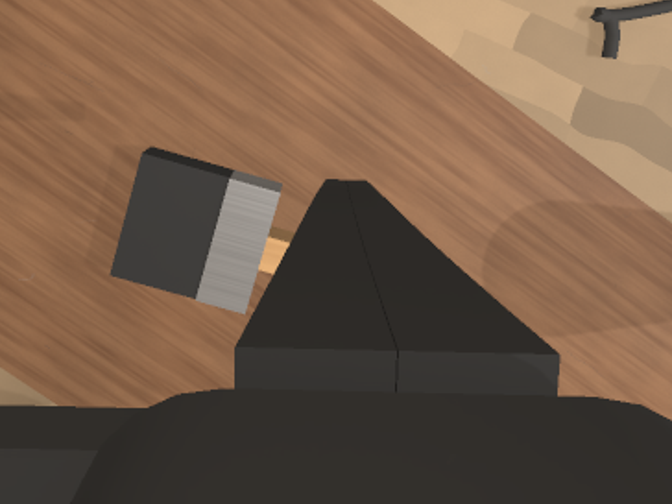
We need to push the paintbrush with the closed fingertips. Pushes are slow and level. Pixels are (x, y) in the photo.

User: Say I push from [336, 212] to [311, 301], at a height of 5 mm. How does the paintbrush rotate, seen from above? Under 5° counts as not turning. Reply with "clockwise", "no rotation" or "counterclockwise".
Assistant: clockwise
